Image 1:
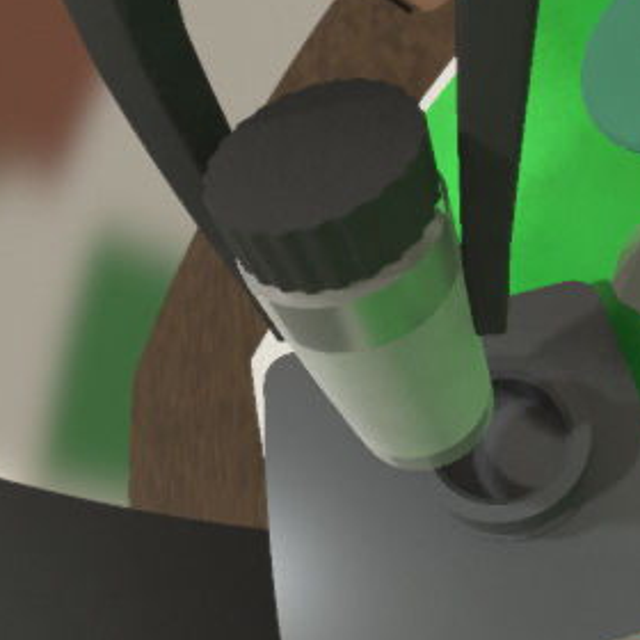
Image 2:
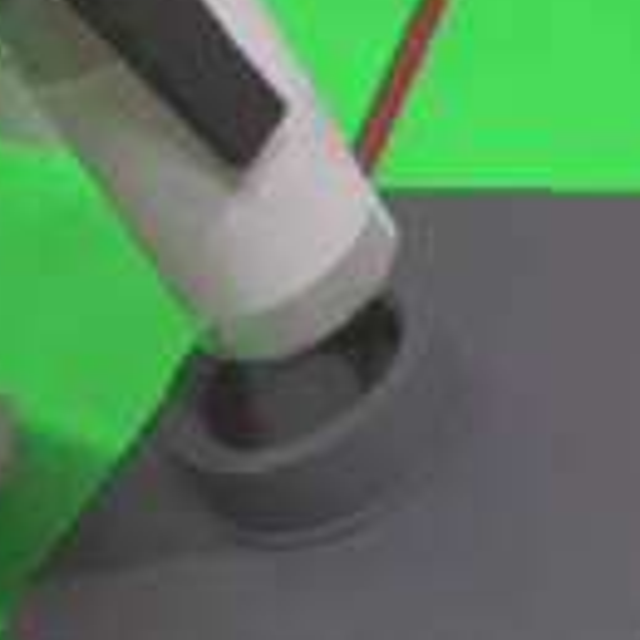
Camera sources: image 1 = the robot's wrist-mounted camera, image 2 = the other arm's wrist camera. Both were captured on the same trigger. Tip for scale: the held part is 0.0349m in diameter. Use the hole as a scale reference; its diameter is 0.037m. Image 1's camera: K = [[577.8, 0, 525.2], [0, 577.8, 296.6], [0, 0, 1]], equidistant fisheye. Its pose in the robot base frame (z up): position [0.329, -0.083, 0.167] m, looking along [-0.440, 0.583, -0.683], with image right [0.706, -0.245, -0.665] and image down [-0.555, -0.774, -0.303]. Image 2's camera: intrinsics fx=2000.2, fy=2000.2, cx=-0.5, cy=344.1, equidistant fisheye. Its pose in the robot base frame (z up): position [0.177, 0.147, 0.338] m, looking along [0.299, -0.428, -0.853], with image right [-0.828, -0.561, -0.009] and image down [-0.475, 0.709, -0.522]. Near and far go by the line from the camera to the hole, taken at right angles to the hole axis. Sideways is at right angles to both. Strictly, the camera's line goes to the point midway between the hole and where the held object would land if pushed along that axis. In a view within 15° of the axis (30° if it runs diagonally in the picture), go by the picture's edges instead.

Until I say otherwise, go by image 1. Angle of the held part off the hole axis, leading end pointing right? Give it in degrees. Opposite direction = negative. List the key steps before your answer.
Leading end at (424, 406)
50 mm back along its center line: (368, 285)
If it were straight, that would be at (359, 286)
The difference has a component of 9.0 px right
At about 5.59 px/mm, that's 9.0 / 5.59 = 1.6 mm
Its back end leans asin(1.6 / 50) = 2° that way, so its leading end points left
=> -2
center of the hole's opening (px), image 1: (499, 433)
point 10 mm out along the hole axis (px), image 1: (494, 419)
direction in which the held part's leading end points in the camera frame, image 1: [0.06, 0.58, 0.81]
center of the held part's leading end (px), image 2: (301, 290)
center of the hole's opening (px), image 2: (293, 360)
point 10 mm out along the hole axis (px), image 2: (266, 318)
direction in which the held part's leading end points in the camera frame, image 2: [0.53, 0.71, 0.46]
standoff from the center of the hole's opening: 20.3 mm
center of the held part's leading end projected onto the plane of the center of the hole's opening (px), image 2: (356, 381)
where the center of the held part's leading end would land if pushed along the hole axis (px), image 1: (442, 437)
